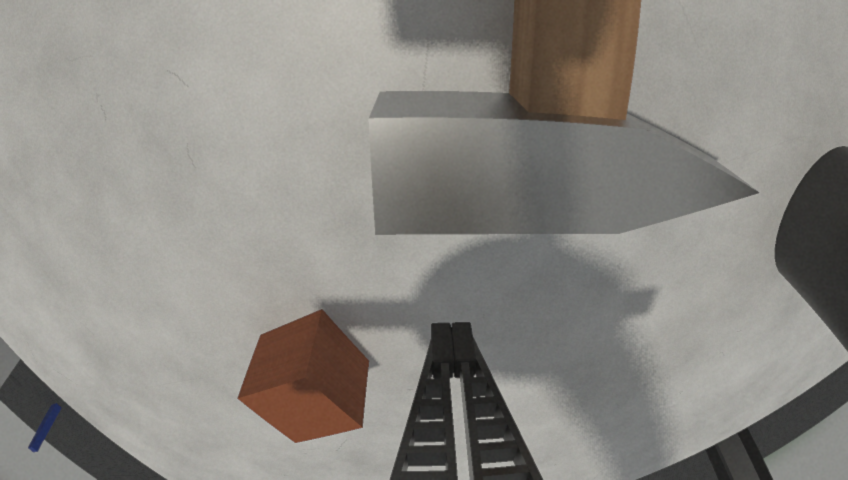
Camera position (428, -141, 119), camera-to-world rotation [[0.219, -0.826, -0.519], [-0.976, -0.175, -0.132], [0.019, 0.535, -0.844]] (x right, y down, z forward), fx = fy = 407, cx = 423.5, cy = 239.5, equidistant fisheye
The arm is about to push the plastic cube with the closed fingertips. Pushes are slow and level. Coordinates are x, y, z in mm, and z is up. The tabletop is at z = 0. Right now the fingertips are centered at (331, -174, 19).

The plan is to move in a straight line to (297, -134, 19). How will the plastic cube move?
It slides along with almost no turn.
